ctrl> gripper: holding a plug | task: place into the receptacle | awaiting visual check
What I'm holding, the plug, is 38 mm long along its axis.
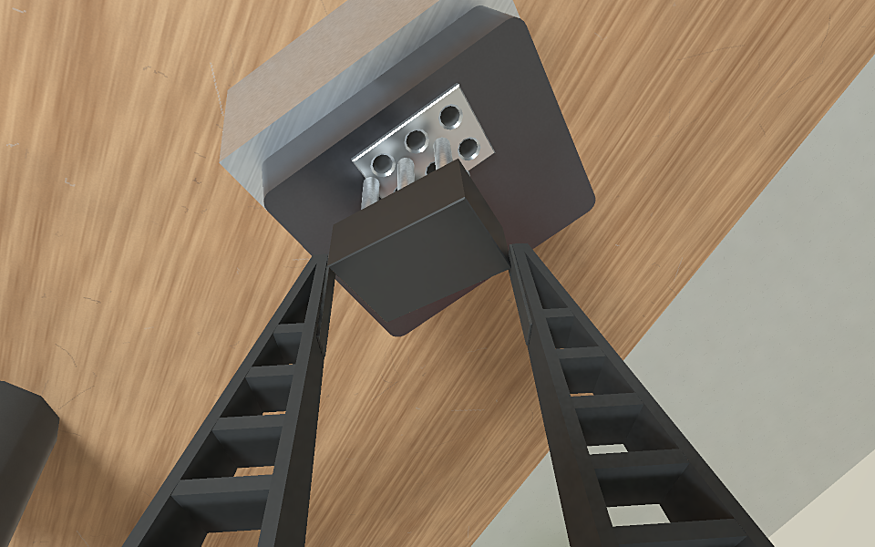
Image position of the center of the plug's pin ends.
x=416, y=179
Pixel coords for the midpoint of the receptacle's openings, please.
x=426, y=156
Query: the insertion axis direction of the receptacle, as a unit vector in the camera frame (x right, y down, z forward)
[-0.29, -0.54, 0.79]
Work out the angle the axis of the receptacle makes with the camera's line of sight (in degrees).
27 degrees
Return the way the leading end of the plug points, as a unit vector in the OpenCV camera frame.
[-0.05, -0.69, 0.72]
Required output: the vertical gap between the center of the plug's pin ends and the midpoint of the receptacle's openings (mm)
4.3 mm
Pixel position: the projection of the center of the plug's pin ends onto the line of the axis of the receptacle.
x=431, y=162
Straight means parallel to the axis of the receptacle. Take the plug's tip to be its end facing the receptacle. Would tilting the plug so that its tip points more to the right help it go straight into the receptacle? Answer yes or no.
no
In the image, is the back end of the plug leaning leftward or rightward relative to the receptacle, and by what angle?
Leftward, 14°
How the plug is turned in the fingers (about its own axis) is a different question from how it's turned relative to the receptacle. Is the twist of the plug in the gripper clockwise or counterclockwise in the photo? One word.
counterclockwise
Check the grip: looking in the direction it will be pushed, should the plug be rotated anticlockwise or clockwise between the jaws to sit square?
It should be rotated clockwise between the jaws.
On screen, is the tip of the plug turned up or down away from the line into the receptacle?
up
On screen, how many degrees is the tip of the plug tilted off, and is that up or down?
9°, up
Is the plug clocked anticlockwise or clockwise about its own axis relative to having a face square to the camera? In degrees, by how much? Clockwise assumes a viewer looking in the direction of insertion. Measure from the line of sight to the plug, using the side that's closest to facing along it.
anticlockwise, 29 degrees
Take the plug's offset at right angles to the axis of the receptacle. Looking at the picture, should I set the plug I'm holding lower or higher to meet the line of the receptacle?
higher
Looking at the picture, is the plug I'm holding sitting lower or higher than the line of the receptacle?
lower
